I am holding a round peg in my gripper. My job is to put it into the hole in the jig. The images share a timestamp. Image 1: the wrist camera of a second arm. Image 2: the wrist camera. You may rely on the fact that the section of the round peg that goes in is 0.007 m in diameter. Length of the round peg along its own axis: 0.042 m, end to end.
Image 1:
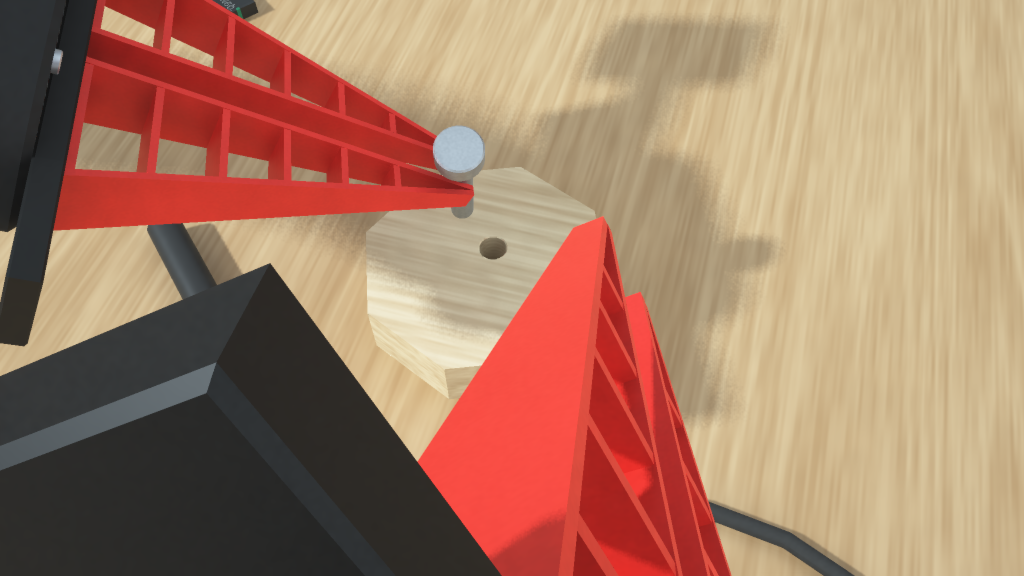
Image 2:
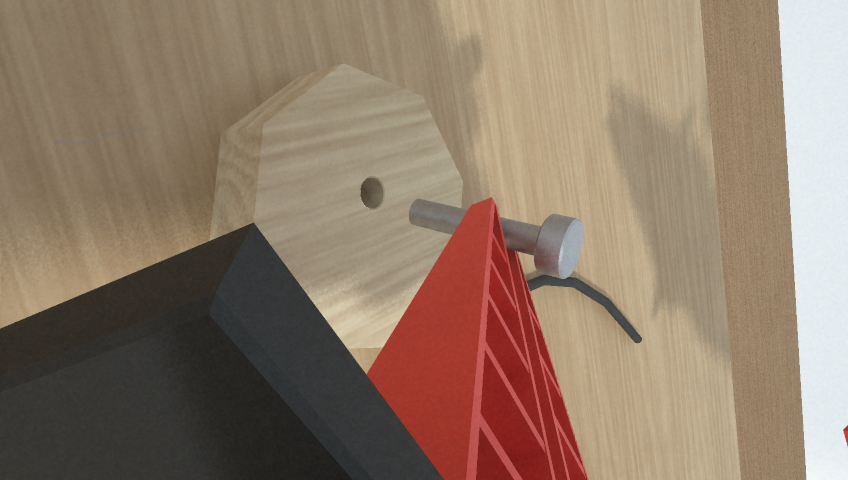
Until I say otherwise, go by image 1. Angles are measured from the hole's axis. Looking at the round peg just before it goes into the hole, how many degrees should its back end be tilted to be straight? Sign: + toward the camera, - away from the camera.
-17°
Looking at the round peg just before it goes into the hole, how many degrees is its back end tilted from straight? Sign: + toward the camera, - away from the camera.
+17°
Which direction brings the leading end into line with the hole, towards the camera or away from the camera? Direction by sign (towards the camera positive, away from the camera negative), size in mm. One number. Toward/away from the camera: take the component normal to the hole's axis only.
-1
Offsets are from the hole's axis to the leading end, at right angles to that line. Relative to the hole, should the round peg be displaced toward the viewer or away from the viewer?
Away from the viewer
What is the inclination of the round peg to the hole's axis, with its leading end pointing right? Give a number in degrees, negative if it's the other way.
-1
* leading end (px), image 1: [462, 208]
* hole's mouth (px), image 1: [492, 247]
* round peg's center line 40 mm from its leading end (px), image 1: [459, 151]
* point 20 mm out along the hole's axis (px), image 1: [490, 210]
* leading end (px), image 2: [416, 211]
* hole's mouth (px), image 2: [372, 192]
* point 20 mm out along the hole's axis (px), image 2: [423, 189]
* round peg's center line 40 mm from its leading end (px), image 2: [563, 247]
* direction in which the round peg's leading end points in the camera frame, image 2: [-0.83, -0.22, 0.51]
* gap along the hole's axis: 23 mm
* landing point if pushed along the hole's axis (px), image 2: [356, 213]
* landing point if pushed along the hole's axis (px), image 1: [466, 252]
